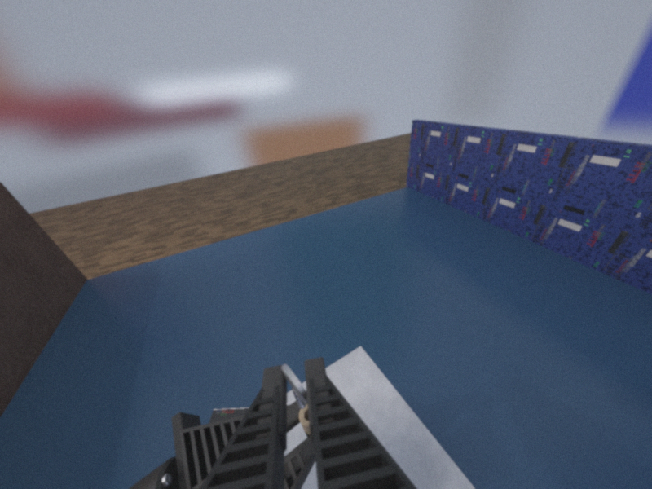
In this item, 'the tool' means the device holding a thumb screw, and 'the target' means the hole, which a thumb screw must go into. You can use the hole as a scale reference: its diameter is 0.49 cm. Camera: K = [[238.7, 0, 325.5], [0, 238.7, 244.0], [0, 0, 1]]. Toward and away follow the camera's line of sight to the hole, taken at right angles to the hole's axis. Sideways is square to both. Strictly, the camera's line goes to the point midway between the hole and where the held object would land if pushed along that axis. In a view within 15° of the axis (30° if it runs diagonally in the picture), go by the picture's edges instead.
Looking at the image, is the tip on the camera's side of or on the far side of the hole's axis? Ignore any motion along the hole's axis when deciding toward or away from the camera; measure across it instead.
far side
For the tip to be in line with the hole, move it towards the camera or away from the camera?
towards
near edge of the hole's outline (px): (310, 419)
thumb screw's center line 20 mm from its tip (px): (297, 390)
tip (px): (302, 404)
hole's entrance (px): (308, 414)
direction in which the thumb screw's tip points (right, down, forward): [0.05, 0.75, 0.66]
